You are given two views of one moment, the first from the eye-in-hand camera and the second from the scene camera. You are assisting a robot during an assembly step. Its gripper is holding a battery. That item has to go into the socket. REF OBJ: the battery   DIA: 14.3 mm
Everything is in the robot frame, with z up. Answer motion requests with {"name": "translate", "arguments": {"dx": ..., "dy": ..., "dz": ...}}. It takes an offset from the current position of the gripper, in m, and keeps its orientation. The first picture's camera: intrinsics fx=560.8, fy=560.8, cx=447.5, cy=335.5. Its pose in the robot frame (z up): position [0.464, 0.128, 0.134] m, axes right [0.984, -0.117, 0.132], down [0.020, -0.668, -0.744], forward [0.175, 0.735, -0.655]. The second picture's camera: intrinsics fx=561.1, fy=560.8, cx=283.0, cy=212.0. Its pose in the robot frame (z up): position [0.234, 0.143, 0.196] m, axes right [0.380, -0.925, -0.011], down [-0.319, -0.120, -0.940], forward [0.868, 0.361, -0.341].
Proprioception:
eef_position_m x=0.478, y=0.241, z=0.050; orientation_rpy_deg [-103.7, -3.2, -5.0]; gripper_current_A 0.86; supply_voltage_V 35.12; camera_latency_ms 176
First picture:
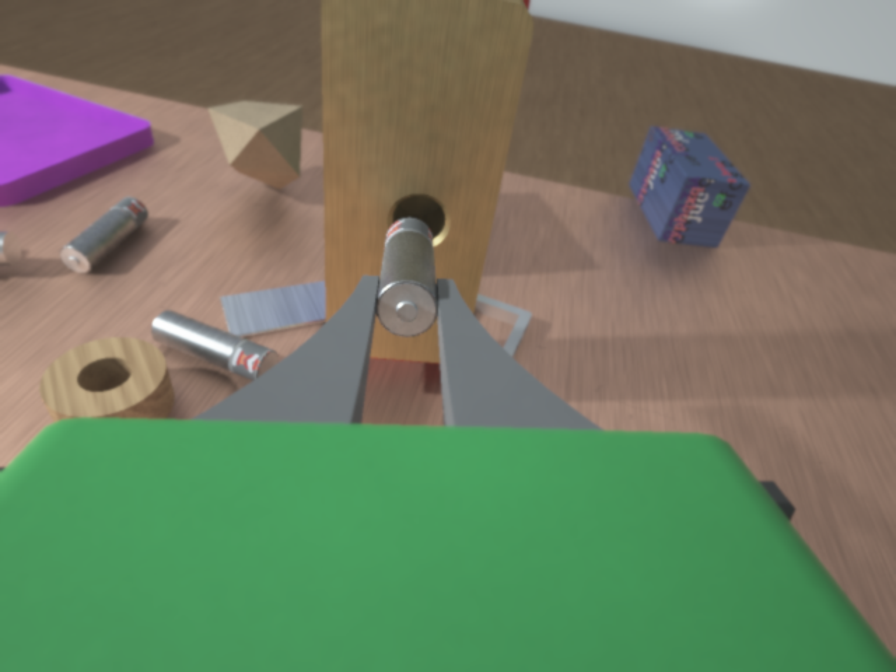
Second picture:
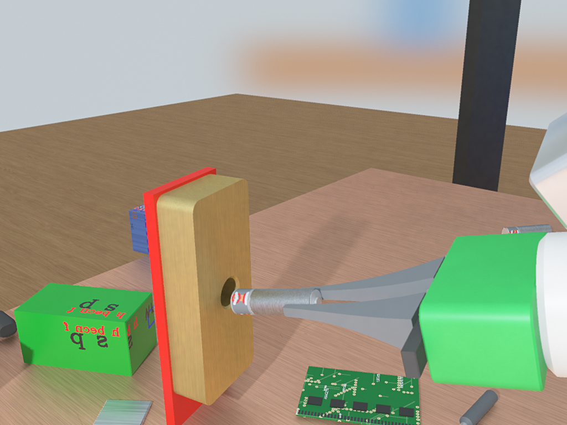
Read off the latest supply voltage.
35.12 V

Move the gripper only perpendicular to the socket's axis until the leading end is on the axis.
{"name": "translate", "arguments": {"dx": 0.002, "dy": 0.000, "dz": 0.003}}

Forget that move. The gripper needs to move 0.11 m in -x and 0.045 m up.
{"name": "translate", "arguments": {"dx": -0.110, "dy": 0.000, "dz": 0.045}}
